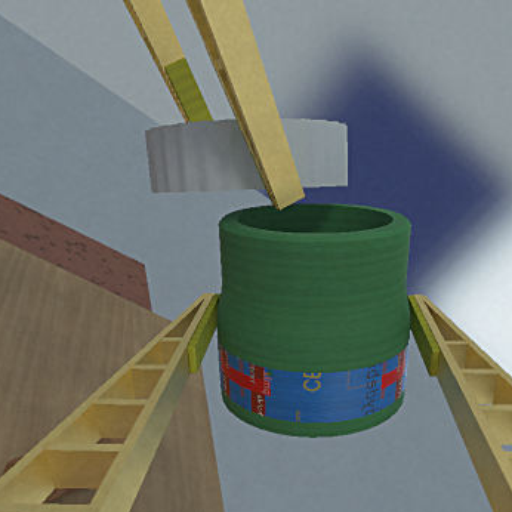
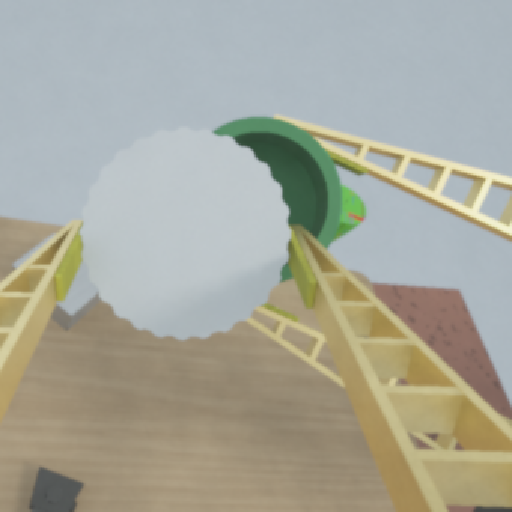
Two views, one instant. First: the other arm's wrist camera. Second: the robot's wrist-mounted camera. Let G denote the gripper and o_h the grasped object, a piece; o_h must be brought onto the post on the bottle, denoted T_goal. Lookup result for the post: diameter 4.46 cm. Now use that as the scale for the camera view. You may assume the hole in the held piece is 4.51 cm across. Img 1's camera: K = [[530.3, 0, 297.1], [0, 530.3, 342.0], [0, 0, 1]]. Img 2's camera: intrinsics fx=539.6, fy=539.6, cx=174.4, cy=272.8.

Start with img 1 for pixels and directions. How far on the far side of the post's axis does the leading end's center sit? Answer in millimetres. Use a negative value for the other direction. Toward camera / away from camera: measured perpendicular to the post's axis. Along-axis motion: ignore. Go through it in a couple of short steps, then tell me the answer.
Leading end at (250, 189), post at (314, 217)
Gap along the axis ≈ 4.7 mm
Pushed straight on, it lands at (251, 207)
Its miss has a component of 9.6 px farther from the camera
Scale that way ≈ 0.69 px/mm
Offset = 9.6 / 0.69 = 13.9 mm
Answer: 13.9

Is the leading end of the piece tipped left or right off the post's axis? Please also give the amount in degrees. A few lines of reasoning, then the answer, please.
Leading end at (250, 189)
10 mm back along its center line: (248, 147)
If it were straight, that would be at (249, 147)
The difference has a component of 1.3 px left
At about 4.05 px/mm, that's 1.3 / 4.05 = 0.3 mm
Its rear end leans asin(0.3 / 10) = 2° that way, so its leading end points right
Answer: 2 deg right

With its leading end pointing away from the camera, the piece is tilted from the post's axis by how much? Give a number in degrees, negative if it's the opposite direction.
-7
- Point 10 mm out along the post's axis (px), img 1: (314, 172)
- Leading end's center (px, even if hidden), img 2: (189, 236)
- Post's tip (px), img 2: (259, 201)
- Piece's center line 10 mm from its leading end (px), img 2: (184, 234)
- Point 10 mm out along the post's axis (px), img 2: (264, 197)
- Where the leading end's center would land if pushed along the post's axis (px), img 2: (188, 237)

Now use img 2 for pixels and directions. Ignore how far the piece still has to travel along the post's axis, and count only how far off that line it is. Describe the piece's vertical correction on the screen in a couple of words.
Move it up

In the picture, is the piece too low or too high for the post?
It's too low in the picture.
